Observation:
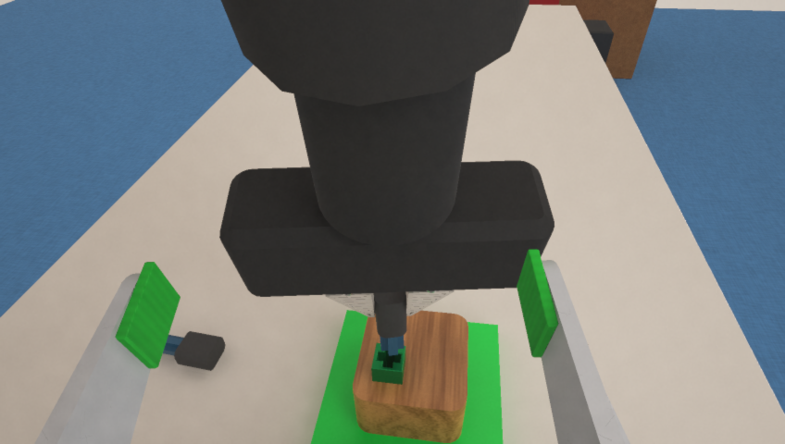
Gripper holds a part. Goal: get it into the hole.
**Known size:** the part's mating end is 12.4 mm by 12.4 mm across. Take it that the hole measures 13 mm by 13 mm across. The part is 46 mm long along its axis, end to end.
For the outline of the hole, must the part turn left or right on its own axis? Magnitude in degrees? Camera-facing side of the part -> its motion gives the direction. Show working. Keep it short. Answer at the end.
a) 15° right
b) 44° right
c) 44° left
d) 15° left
Across its tip, its midline runs from [381, 347] to [402, 344]
Matched to the hole, that would run from [381, 345] to [402, 347]
So it's rolled about 15° right
So: d

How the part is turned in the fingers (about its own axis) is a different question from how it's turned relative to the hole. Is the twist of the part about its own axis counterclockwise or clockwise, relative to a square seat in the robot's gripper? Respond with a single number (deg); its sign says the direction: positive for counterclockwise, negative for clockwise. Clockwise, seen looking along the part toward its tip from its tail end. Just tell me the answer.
5

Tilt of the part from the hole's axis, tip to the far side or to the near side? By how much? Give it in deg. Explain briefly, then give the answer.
If it were straight, the part would be seen about 35° from end-on
It's seen about 37° from end-on
Its tail end leans 37 - 35 = 2° to the far side, so its tip points to the near side
So: Near side, 2°

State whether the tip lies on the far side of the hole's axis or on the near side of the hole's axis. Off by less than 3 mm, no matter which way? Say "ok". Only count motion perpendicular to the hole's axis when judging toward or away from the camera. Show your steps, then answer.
Tip at [392, 346], hole at [388, 356]
Gap along the axis ≈ 7.2 mm
Pushed straight in, it lands at [392, 353]
Its miss has a component of 2.5 px to the far side
Scale that way ≈ 1.56 px/mm
Offset = 2.5 / 1.56 = 1.6 mm
So: ok

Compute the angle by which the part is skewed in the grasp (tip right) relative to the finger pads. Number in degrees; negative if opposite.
1
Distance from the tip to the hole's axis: 2.5 mm
